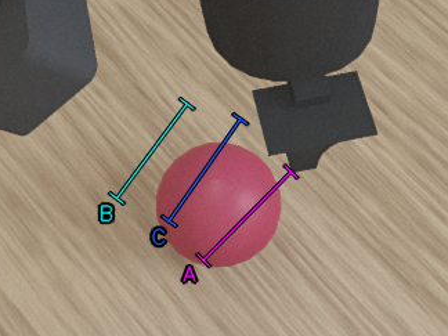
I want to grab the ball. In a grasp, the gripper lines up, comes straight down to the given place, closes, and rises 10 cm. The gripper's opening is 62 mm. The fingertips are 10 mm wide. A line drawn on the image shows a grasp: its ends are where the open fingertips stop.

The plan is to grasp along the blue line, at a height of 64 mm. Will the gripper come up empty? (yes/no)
yes
